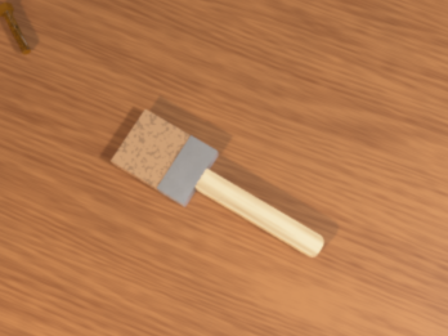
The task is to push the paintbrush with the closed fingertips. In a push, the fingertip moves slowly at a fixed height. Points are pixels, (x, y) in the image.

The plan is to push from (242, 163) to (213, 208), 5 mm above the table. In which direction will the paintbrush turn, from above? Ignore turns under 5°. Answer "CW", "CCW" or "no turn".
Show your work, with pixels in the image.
In the image, it goes mostly down.
The center of mass is at (201, 179).
The push's line passes right of the center of mass.
Pushing down, right of the center of mass, turns it clockwise.
Answer: CW
